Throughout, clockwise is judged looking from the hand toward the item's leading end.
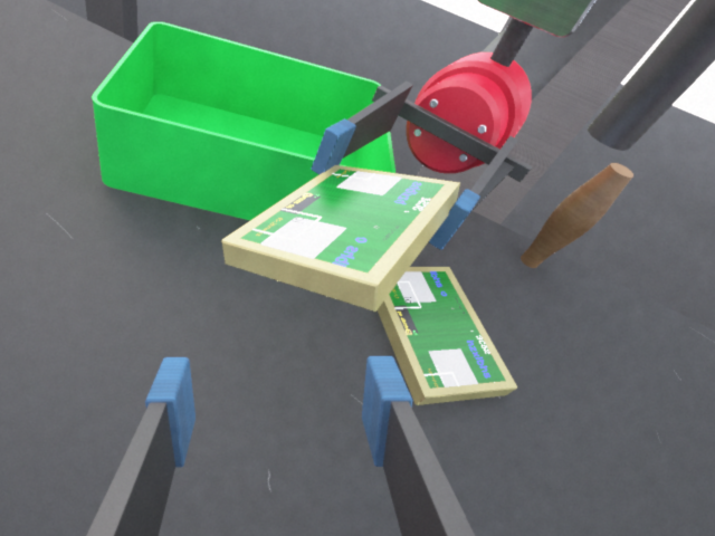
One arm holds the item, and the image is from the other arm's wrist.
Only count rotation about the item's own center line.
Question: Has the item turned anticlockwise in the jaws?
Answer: no
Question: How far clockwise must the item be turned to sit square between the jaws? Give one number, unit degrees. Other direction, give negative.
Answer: -23
